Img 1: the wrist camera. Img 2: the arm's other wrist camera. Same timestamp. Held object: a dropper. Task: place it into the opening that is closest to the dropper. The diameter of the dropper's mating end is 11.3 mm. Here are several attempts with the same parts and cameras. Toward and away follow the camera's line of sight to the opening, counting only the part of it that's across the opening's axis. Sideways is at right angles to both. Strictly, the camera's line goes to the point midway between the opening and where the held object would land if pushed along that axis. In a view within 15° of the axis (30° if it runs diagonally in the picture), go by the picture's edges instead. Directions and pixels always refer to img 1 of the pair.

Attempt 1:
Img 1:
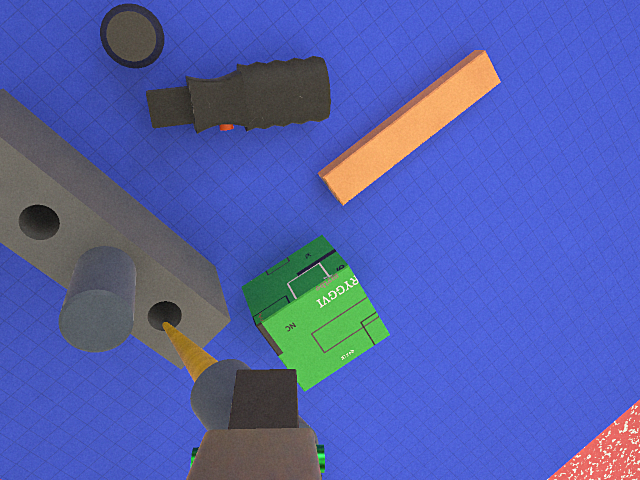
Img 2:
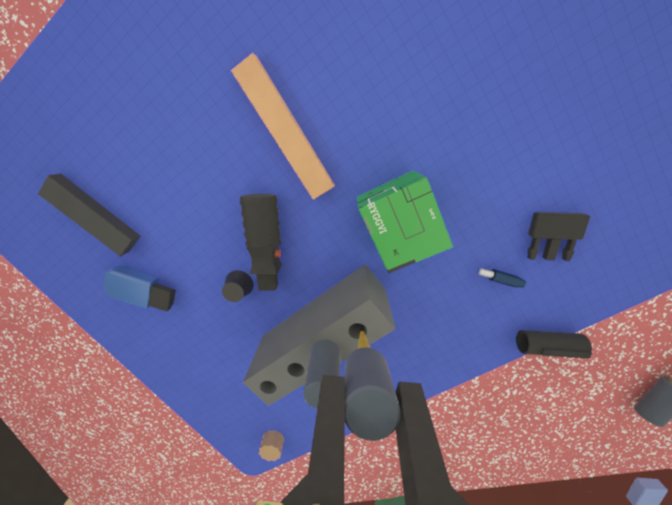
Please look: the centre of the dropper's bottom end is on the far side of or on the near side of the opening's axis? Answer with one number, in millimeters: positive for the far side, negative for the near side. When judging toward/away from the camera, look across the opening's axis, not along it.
+2.8

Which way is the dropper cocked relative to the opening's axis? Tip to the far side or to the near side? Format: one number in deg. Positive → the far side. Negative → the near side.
+3

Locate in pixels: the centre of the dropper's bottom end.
x=165, y=324

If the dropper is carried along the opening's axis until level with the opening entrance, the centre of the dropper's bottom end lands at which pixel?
x=165, y=322

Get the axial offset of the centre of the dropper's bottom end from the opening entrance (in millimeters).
1.3 mm

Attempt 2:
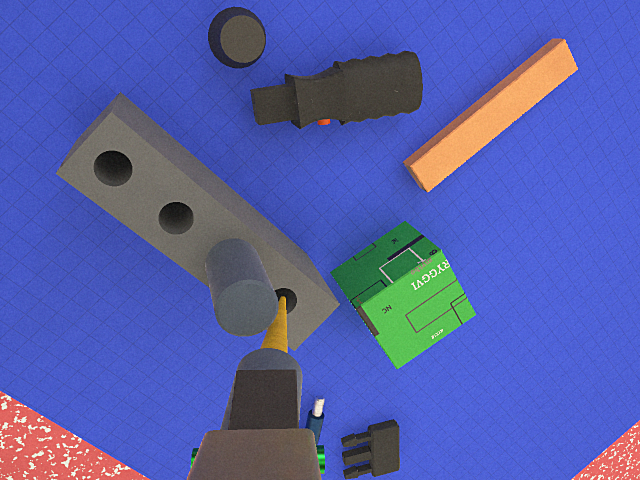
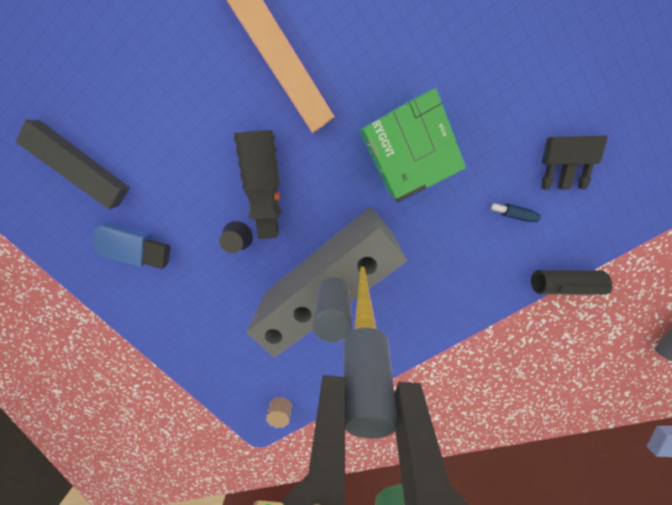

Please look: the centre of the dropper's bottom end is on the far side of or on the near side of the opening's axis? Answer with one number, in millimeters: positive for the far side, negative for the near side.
-2.8

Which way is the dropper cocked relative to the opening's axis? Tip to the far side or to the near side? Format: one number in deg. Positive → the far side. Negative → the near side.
+7

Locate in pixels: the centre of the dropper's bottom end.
x=282, y=298

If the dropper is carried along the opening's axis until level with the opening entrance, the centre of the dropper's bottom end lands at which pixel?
x=281, y=295

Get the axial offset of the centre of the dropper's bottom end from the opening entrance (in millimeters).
3.0 mm
